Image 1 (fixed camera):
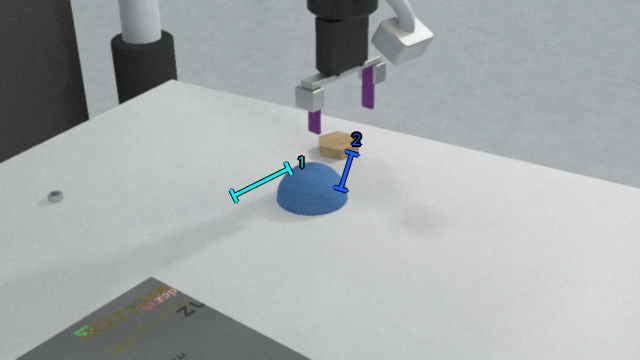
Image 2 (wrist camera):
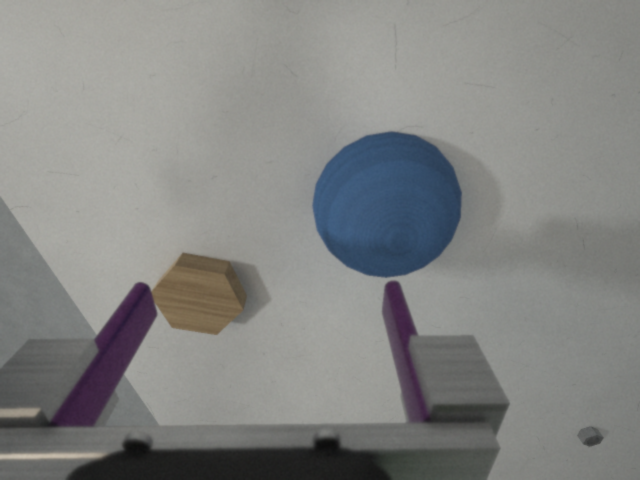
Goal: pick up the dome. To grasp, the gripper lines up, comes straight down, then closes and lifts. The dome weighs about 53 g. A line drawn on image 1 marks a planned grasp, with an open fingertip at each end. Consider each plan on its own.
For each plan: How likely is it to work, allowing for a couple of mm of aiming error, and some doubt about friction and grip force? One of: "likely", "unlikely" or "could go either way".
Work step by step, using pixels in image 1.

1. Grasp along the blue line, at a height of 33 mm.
Open fingertips: (340, 189) and (351, 153)
Way in: clear.
Between the pads: nothing. They close 10 mm short of it.
Answer: unlikely

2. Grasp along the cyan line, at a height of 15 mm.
Open fingertips: (233, 195) and (288, 168)
Way in: clear.
Between the pads: nothing. They close 1 mm to the side of it.
Answer: unlikely
